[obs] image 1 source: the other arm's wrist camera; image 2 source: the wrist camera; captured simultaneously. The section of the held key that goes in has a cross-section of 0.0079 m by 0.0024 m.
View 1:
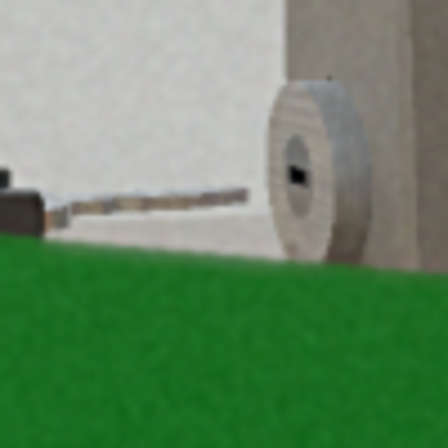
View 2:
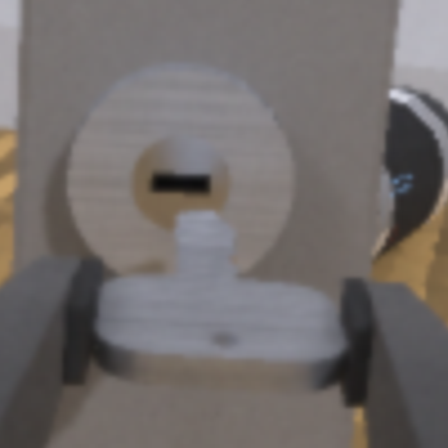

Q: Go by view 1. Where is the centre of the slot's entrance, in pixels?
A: (298, 176)
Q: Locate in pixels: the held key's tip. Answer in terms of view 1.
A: (246, 194)
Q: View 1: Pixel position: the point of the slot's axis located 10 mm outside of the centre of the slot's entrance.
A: (242, 179)
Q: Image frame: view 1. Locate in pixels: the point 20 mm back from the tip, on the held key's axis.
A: (131, 202)
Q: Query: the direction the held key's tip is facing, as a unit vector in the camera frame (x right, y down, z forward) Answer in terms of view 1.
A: [0.96, 0.00, 0.29]
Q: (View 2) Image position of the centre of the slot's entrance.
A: (180, 183)
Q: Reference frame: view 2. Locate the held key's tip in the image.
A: (205, 218)
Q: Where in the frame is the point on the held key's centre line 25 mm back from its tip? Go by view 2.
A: (211, 274)
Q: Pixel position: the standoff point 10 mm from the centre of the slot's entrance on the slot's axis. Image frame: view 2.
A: (181, 201)
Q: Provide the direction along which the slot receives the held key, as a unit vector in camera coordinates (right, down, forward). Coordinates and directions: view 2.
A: [0.00, -0.32, 0.95]
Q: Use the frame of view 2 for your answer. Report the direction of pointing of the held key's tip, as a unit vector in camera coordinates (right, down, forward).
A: [0.00, -0.32, 0.95]
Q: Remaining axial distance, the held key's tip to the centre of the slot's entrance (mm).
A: 10.5 mm
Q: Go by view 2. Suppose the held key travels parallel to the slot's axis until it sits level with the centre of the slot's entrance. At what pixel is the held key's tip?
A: (203, 199)
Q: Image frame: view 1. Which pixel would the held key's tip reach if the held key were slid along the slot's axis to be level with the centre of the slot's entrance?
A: (305, 190)
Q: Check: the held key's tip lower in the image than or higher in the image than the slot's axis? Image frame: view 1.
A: Lower
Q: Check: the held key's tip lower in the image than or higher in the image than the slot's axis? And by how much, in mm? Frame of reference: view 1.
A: 2.5 mm lower
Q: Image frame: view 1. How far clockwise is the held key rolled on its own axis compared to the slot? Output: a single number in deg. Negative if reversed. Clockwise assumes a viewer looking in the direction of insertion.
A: 0
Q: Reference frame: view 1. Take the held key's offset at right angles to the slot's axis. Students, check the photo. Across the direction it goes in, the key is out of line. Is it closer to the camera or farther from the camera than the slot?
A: Closer
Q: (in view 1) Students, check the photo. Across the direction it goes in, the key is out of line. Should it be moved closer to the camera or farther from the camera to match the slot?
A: Farther
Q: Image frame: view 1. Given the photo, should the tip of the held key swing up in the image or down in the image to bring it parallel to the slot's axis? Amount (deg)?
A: 0°
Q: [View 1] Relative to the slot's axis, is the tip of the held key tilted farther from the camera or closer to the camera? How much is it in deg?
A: 0°
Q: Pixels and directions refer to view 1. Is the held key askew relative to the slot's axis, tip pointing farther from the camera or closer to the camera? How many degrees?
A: 0°
